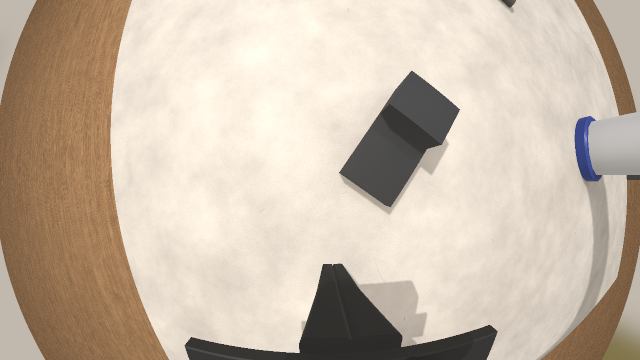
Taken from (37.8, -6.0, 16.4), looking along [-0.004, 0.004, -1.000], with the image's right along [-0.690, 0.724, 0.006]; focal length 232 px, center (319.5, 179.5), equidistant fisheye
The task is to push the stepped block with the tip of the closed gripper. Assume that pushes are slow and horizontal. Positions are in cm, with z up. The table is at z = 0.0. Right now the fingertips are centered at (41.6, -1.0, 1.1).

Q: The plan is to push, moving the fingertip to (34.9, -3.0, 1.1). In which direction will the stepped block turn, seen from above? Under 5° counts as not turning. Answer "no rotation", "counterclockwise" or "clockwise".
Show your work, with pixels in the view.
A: The push goes from (332, 269) to (380, 179).
In the view, it goes mostly up.
The center of mass is at (404, 131).
The push's line passes through the center of mass.
Pushing up, through the center of mass, slides it with almost no turn.
Answer: no rotation
